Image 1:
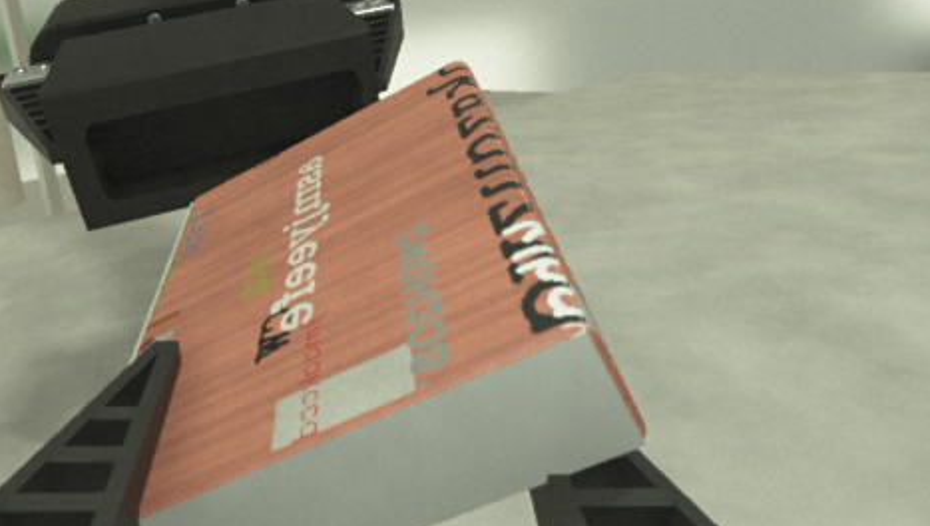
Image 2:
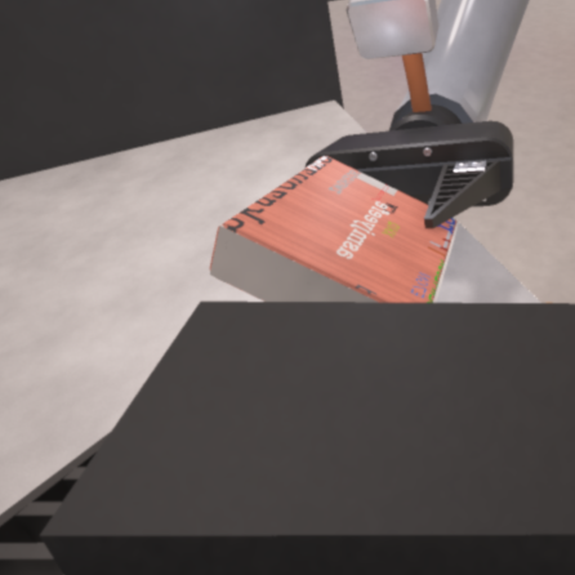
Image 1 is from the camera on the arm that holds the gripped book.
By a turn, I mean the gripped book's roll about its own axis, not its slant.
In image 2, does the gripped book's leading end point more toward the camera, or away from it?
toward

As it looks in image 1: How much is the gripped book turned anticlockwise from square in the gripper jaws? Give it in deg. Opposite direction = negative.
30

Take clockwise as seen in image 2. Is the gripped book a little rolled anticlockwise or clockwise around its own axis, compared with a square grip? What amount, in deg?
clockwise, 30 degrees

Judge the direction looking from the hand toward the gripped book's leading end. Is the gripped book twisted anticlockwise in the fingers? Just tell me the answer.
yes

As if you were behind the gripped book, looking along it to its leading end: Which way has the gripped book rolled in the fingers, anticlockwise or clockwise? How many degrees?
anticlockwise, 30 degrees
